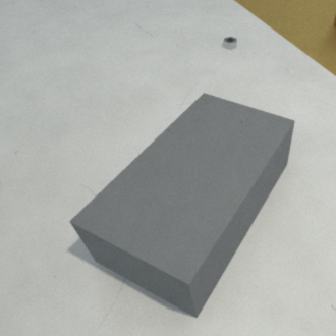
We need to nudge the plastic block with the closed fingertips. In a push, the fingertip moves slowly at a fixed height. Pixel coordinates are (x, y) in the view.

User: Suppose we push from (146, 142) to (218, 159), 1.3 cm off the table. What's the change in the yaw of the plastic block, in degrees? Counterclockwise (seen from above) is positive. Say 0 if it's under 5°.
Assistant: -24

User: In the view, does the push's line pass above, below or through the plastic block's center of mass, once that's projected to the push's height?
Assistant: Above it

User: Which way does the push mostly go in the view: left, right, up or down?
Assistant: right
